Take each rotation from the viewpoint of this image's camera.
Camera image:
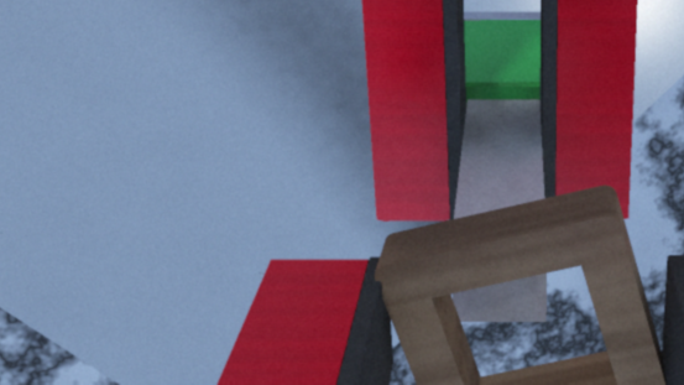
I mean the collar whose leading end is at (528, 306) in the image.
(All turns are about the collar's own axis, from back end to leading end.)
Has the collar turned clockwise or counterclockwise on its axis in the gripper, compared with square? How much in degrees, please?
15.7 degrees counterclockwise

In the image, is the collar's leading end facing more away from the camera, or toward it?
Away

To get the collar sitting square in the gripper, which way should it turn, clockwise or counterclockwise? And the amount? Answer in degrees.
15.7 degrees clockwise
